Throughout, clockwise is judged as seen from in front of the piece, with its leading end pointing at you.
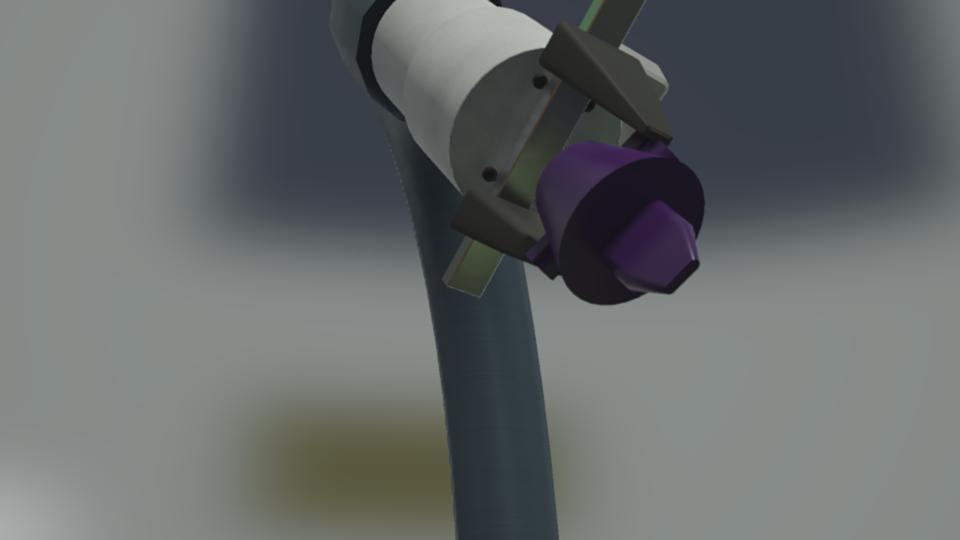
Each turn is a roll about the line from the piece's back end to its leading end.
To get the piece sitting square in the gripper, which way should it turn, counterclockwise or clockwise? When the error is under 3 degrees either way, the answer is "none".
Counterclockwise
